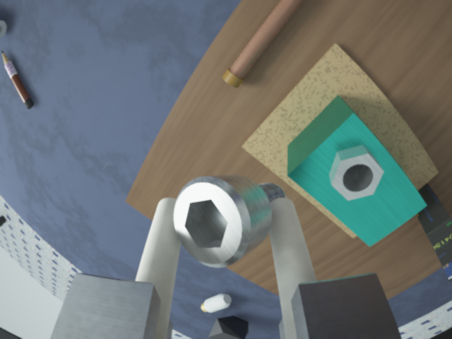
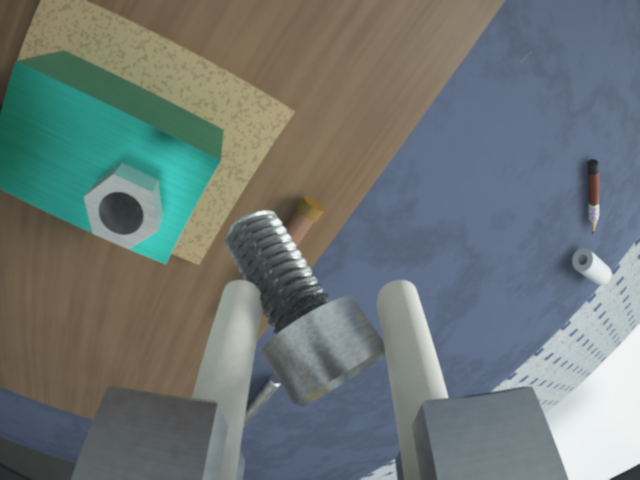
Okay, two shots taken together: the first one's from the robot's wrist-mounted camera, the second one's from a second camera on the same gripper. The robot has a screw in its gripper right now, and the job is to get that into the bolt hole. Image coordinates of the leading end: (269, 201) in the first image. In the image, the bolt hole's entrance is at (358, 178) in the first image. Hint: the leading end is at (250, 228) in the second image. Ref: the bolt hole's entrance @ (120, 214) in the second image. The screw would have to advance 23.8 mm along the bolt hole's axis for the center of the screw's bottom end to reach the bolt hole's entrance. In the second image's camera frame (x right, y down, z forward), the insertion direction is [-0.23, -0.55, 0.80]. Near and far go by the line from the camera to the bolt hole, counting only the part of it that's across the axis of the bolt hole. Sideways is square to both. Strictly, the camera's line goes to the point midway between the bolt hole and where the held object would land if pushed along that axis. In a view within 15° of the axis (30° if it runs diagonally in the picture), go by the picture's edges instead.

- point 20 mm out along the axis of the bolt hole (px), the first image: (367, 202)
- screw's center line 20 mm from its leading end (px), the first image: (248, 209)
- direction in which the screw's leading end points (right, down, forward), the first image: [0.52, -0.02, 0.85]
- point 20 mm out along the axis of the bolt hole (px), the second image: (104, 248)
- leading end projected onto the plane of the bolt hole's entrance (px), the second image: (246, 189)
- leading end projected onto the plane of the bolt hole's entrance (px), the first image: (273, 171)
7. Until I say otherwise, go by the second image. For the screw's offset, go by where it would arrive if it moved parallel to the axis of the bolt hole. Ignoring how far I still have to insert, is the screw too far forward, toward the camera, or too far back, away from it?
It's too far forward.
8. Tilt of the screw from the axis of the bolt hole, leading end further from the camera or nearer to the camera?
nearer
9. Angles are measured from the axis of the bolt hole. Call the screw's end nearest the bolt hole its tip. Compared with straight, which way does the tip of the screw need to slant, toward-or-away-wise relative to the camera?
Away from the camera
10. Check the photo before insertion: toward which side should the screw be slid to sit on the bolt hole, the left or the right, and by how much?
The left, 39.0 mm
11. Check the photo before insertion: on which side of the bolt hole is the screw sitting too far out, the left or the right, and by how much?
The right, 39.0 mm
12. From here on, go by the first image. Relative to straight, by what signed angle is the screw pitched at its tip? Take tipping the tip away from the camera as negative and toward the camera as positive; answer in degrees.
-31°
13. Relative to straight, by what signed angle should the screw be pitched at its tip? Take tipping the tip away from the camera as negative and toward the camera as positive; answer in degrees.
+31°
